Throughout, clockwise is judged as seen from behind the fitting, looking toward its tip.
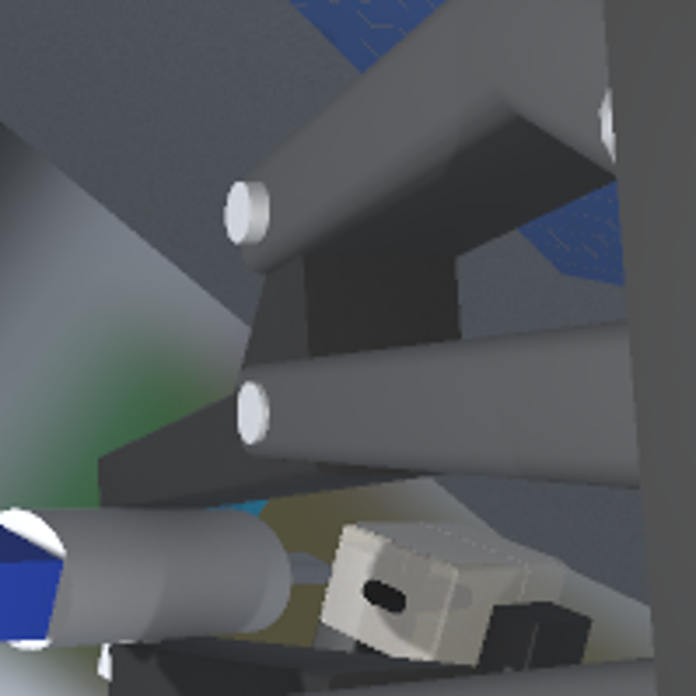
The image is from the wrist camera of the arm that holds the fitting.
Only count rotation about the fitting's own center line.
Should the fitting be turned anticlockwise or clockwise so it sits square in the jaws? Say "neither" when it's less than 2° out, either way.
anticlockwise
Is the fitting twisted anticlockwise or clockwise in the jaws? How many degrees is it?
23° clockwise
